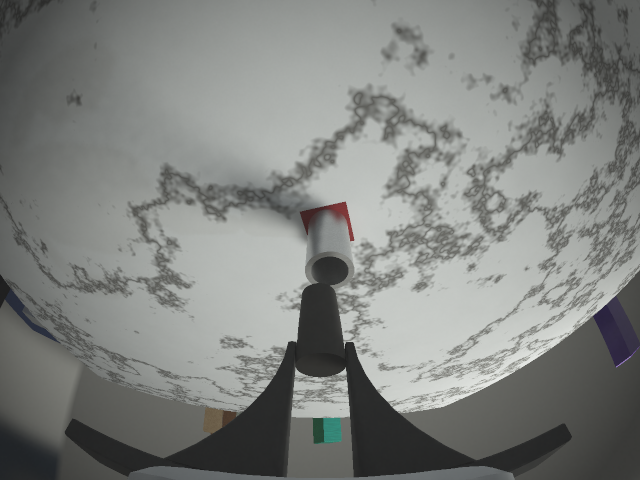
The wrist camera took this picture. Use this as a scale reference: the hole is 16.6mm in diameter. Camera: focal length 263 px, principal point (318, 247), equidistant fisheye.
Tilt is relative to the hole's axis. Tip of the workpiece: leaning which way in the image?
Left
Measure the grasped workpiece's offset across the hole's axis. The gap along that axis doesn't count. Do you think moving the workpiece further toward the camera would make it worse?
No
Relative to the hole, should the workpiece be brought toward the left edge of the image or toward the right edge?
It should be brought toward the right edge.
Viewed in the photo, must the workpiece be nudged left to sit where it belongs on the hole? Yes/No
No
